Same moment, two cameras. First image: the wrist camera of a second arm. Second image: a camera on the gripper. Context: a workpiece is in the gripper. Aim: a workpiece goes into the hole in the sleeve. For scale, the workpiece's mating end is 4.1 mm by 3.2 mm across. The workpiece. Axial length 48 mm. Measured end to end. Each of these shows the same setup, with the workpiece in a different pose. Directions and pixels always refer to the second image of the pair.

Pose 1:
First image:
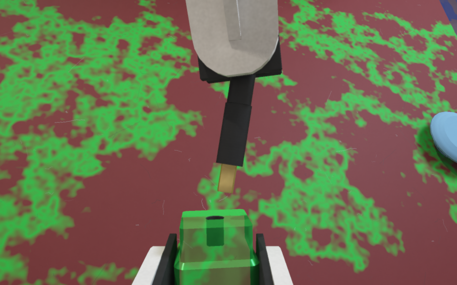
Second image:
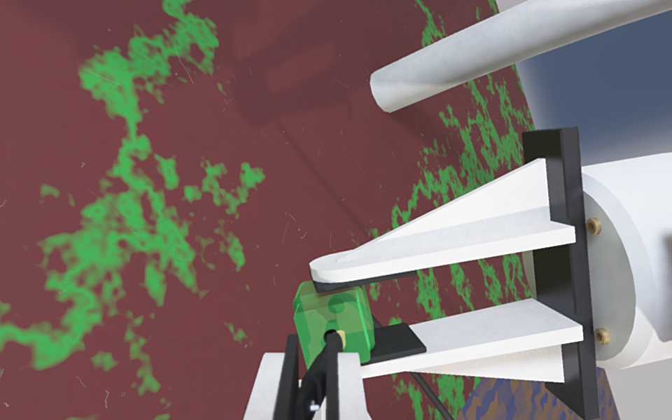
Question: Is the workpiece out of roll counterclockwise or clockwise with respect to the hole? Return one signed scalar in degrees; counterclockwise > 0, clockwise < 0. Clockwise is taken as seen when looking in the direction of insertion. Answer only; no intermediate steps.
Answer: -8
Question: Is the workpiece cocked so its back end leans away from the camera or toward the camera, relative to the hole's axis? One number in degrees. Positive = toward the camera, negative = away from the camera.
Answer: 9
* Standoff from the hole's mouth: 8 mm

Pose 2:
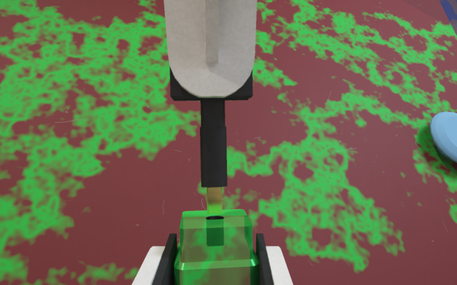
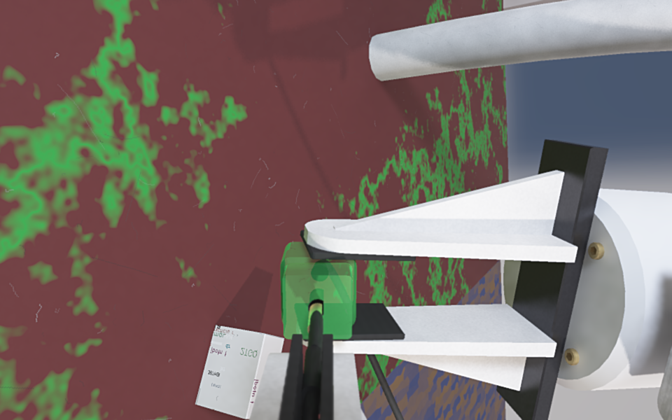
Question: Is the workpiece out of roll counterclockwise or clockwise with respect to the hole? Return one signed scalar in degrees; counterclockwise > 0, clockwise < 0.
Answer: 0
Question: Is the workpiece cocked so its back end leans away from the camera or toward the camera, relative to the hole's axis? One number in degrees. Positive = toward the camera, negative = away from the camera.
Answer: 0
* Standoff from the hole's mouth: 1 mm
